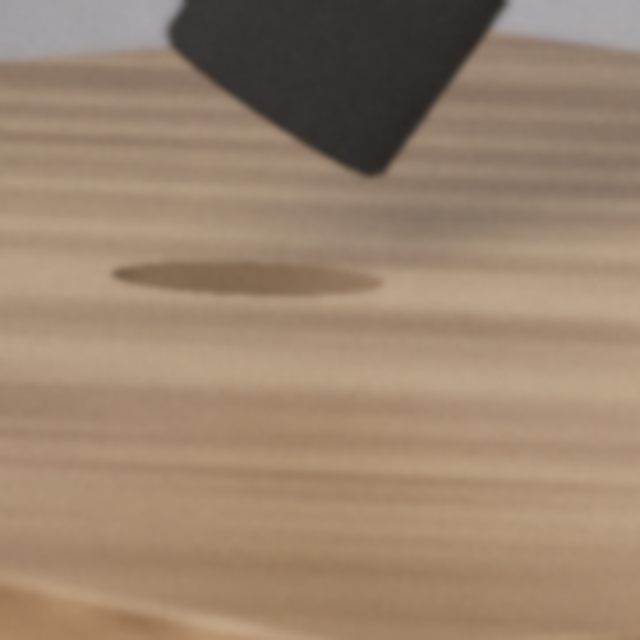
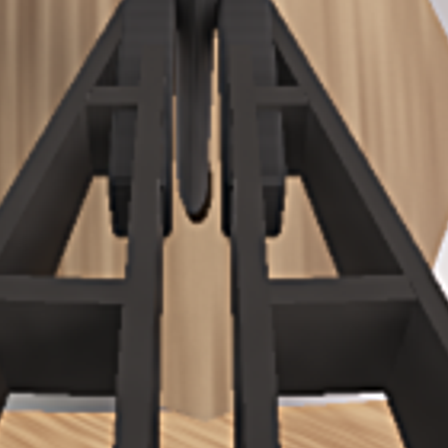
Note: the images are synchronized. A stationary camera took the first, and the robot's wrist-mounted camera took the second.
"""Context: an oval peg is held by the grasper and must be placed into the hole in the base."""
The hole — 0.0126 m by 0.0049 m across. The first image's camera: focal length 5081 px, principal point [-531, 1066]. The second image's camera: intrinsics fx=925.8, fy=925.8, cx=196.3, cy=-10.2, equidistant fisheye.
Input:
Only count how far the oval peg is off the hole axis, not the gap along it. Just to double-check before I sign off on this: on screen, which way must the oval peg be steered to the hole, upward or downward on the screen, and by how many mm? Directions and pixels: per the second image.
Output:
Downward, 0.6 mm

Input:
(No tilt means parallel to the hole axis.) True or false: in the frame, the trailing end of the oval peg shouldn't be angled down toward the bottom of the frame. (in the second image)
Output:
False

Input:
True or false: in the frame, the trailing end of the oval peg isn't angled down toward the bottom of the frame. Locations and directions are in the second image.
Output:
True

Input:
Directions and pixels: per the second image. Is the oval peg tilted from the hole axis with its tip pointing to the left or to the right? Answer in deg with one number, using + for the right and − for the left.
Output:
-0.9

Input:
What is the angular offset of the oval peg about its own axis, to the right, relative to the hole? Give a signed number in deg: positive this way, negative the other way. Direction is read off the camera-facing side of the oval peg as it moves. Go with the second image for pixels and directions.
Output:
-1.9

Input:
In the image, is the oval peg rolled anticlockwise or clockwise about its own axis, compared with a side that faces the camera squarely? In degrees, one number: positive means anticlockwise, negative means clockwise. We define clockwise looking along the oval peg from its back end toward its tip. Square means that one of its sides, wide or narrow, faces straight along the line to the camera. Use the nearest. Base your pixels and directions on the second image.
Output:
1.2
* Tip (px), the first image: [269, 108]
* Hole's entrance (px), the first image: [247, 278]
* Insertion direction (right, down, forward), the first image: [0.02, 0.89, 0.46]
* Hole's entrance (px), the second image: [196, 182]
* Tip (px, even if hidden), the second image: [192, 177]
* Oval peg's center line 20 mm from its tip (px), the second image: [194, 87]
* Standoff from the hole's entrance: 7.9 mm
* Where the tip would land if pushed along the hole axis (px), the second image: [192, 178]
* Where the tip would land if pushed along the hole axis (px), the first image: [261, 275]

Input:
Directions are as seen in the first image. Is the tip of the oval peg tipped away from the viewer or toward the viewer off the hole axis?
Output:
Away
